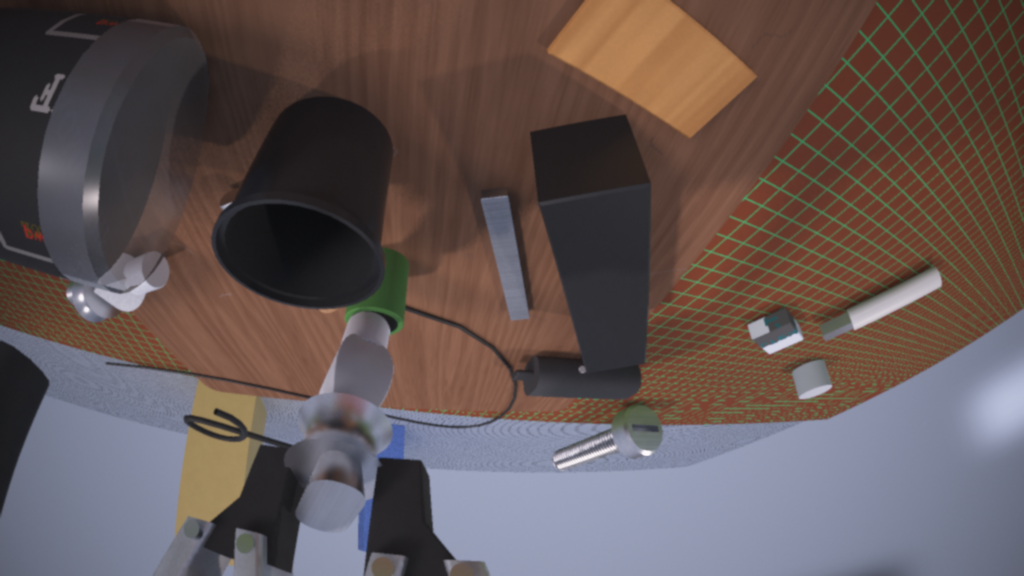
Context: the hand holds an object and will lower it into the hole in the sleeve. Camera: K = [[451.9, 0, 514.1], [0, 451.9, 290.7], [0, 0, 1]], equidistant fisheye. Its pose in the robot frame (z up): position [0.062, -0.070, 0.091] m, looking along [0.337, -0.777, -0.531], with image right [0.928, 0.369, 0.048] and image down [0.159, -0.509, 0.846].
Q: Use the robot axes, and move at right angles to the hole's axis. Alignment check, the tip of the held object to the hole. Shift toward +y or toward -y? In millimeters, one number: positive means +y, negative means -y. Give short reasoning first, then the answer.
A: Move to the right ≈ 1.5 mm, along [1.00, 0.05, 0.00]
Move further from the camera ≈ 1.7 mm, along [0.05, -1.00, 0.00]
y: 1.5 × 0.05 + 1.7 × -1.0 = -1.6 mm
Answer: -1.6
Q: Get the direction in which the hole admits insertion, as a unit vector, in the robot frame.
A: [0.00, 0.00, -1.00]
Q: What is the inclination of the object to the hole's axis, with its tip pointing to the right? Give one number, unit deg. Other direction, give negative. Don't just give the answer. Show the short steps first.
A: Tip at (368,328)
50 mm back along its center line: (339,454)
If it were straight, that would be at (355,489)
The difference has a component of 16.2 px to the left
At about 3.91 px/mm, that's 16.2 / 3.91 = 4.1 mm
Its rear end leans asin(4.1 / 50) = 5° that way, so its tip points to the right
Answer: 5
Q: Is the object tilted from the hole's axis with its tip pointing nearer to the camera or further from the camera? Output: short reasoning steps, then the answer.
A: If it were straight, the object would be seen about 63° from end-on
It's seen about 37° from end-on
Its rear end leans 63 - 37 = 26° nearer to the camera, so its tip points further from the camera
Answer: Further
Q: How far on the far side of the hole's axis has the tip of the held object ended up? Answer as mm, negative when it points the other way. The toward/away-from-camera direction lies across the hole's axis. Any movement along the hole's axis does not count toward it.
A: -1.7
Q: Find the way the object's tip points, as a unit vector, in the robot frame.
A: [0.10, -0.44, -0.89]
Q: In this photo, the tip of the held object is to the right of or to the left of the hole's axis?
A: Left
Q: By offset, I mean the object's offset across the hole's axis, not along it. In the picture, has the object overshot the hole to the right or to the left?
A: It has overshot to the left.
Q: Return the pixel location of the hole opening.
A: (374,323)
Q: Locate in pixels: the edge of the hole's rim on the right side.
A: (397,326)
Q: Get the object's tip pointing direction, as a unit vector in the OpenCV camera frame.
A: [-0.11, -0.51, 0.85]
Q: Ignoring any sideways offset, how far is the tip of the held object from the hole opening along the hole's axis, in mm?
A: 3.0 mm
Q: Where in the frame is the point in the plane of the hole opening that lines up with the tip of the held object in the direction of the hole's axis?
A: (369,320)
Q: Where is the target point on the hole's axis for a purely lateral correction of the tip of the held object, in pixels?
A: (373,331)
